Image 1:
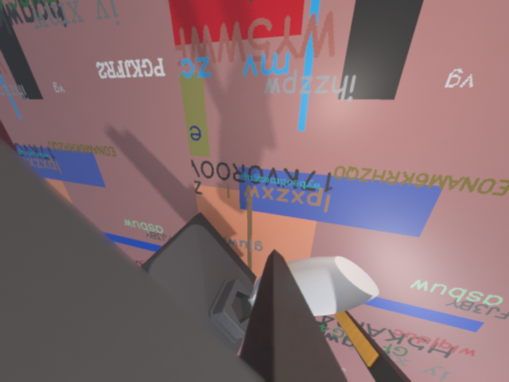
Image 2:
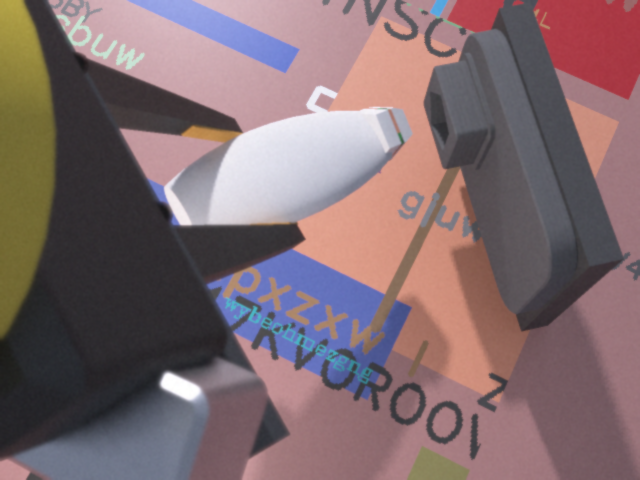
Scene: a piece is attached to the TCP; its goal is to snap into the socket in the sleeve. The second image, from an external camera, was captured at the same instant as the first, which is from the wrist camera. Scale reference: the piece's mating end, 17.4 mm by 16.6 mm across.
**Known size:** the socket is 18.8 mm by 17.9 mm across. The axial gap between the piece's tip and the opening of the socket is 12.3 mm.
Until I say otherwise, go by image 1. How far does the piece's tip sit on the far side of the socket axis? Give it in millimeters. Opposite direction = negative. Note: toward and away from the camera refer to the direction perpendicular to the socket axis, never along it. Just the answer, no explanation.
3
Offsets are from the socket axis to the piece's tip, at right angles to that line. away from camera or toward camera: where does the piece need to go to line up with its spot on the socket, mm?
toward camera, 3 mm
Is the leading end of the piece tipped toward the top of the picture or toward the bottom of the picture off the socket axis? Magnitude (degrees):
1° up
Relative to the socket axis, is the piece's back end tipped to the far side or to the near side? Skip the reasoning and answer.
near side
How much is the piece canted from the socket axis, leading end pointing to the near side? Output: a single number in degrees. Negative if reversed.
-27
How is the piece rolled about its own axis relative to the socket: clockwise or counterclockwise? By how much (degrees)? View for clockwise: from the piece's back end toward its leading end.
1° clockwise
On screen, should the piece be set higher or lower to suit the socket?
lower
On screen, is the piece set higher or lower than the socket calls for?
higher
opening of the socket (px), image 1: (242, 305)
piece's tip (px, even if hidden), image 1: (259, 299)
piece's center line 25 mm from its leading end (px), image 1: (278, 295)
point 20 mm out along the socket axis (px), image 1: (266, 299)
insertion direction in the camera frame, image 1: [-0.74, 0.48, 0.46]
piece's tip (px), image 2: (397, 126)
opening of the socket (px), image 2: (438, 119)
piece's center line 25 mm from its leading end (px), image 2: (334, 151)
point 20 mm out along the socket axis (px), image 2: (375, 131)
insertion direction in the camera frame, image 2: [0.97, -0.20, 0.11]
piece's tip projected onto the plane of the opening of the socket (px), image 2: (436, 118)
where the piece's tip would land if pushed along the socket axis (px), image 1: (245, 303)
